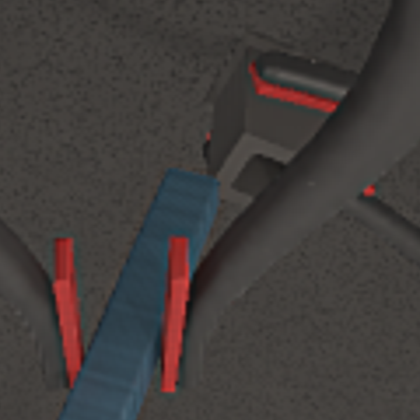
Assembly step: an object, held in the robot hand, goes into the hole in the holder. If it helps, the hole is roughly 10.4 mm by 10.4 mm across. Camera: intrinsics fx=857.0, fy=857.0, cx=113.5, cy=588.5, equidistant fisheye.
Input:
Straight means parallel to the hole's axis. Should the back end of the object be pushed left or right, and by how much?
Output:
Right, 13°
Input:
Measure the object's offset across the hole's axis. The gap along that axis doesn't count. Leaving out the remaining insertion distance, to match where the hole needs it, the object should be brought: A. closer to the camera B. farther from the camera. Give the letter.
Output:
A
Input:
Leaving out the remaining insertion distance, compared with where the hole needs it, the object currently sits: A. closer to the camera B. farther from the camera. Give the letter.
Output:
B
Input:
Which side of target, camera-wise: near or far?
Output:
Far.
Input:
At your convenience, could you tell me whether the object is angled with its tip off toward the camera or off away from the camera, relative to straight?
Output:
Toward
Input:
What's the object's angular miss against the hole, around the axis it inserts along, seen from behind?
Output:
20 degrees counterclockwise
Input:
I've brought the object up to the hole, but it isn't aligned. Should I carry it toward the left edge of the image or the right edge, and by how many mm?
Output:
The right edge, 12.9 mm
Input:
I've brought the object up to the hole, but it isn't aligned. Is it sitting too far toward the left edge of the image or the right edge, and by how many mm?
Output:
The left edge, 12.9 mm
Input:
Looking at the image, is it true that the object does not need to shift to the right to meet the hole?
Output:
No
